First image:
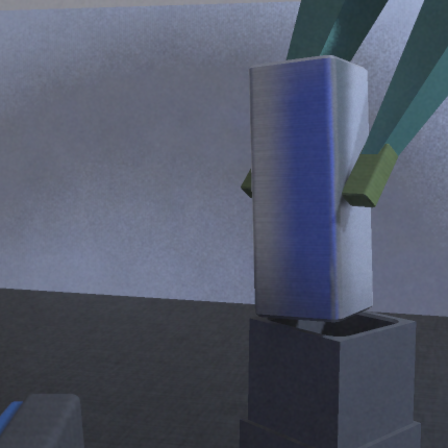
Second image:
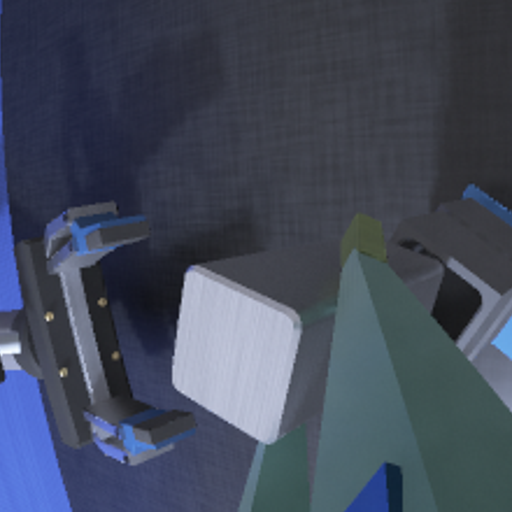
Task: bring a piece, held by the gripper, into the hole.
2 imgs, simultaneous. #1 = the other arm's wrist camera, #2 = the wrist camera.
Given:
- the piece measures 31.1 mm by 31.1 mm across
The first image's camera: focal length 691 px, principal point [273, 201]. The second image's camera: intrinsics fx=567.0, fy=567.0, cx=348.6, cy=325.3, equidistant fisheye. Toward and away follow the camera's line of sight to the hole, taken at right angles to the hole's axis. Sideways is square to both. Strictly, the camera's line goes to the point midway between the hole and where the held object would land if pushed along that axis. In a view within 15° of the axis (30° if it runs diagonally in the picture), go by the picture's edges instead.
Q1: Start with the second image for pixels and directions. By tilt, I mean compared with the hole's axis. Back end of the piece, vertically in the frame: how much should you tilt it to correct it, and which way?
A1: 2°, down

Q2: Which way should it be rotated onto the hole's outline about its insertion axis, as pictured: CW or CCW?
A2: CW

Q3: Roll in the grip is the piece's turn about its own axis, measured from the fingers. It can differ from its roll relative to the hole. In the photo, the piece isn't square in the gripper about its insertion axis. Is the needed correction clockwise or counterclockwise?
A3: Clockwise

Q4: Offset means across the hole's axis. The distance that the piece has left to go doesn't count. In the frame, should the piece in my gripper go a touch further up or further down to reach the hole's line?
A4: down

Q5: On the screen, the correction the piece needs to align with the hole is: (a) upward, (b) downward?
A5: (b) downward

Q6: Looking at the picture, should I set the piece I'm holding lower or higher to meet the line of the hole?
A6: lower

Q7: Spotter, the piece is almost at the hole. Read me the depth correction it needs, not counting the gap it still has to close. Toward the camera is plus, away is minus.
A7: +4.7 mm

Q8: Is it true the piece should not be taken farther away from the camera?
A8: Yes

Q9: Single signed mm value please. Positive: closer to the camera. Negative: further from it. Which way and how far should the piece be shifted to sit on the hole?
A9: 4.7

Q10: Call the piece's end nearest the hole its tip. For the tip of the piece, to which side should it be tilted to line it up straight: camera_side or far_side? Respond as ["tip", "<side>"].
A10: ["tip", "camera_side"]

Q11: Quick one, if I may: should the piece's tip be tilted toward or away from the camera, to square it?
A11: Toward
